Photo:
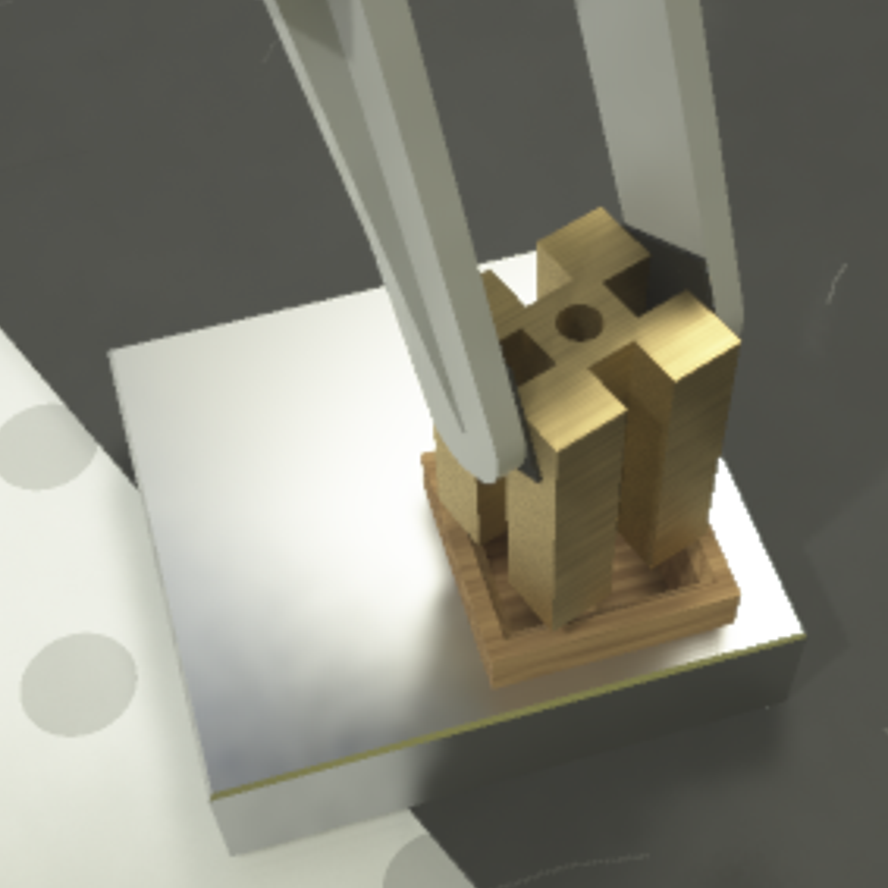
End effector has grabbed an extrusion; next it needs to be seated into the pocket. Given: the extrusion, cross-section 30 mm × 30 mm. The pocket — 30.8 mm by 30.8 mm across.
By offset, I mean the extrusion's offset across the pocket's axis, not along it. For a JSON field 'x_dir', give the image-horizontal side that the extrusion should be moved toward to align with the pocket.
right
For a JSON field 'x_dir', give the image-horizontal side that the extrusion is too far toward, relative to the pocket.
left
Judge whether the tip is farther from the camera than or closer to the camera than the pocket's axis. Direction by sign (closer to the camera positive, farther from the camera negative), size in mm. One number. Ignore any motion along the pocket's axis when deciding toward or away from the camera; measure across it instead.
2.0
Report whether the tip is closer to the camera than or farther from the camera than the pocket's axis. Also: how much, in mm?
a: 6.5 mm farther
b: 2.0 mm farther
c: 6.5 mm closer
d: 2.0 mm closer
d
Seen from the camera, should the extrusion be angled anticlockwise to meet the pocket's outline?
No
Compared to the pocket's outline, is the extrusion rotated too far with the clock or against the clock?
against
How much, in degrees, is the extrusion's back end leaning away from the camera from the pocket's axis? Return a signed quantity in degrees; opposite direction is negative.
0
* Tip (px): (571, 515)
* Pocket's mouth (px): (576, 521)
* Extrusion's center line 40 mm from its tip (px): (578, 351)
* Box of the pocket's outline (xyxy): [457, 424, 701, 626]
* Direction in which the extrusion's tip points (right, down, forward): [0.02, 0.53, 0.85]
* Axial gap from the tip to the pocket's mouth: 4.7 mm
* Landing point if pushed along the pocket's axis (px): (570, 532)
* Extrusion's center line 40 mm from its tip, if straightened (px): (582, 353)
